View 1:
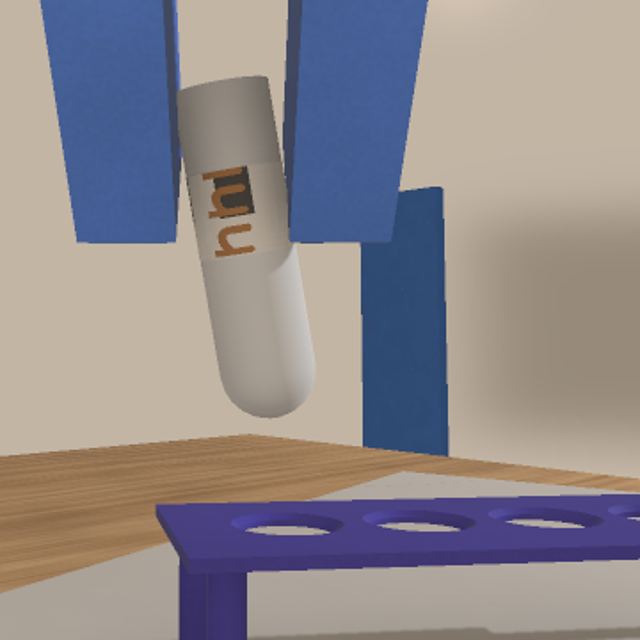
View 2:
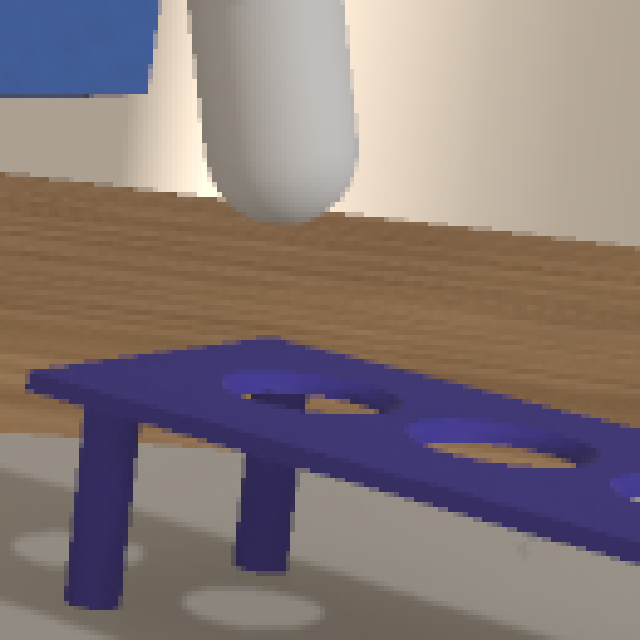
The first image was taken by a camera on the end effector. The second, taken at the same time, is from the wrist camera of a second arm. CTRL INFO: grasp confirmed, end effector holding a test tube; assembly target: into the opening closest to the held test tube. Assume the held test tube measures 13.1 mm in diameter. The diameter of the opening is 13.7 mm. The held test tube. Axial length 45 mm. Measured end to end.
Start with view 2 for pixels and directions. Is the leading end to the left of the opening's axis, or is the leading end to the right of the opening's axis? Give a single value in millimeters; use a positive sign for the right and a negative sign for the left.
-3.5
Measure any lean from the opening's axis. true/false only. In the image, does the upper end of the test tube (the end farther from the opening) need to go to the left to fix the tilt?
false
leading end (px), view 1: (275, 415)
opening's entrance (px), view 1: (287, 523)
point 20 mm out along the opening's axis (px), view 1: (286, 378)
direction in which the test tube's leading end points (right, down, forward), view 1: [0.17, 0.98, 0.04]
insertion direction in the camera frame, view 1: [0.00, 1.00, -0.09]
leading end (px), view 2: (289, 222)
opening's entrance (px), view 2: (311, 392)
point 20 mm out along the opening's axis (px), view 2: (336, 169)
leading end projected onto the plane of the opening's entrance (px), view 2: (270, 389)
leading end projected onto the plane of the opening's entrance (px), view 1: (275, 527)
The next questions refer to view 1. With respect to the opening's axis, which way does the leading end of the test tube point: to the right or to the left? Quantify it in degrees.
right, 9 deg
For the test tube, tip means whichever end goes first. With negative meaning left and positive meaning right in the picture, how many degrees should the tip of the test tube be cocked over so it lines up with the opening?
-9°
